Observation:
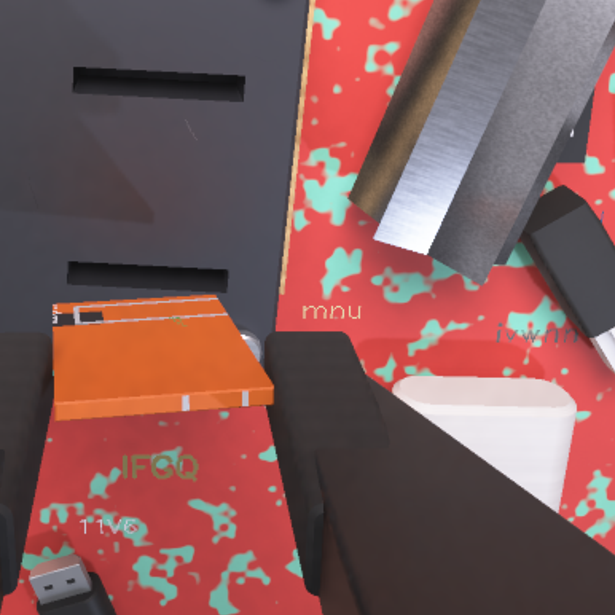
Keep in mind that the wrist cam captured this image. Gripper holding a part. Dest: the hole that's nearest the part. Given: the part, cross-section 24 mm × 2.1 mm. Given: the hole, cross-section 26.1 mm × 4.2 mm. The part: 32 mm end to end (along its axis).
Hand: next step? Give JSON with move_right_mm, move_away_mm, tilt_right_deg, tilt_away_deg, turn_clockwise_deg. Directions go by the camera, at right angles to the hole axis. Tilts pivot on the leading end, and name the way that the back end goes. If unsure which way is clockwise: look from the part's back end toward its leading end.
{"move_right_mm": 1.9, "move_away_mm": 1.5, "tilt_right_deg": -7, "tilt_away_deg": 10, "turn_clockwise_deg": 4}
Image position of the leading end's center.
(134, 305)
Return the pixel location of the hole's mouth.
(147, 277)
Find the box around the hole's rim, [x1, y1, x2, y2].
[66, 261, 228, 293]
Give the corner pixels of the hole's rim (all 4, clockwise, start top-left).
(67, 261), (228, 269), (226, 293), (66, 284)
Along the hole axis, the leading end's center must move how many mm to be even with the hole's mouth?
12.2 mm
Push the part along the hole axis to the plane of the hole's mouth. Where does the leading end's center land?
(136, 268)
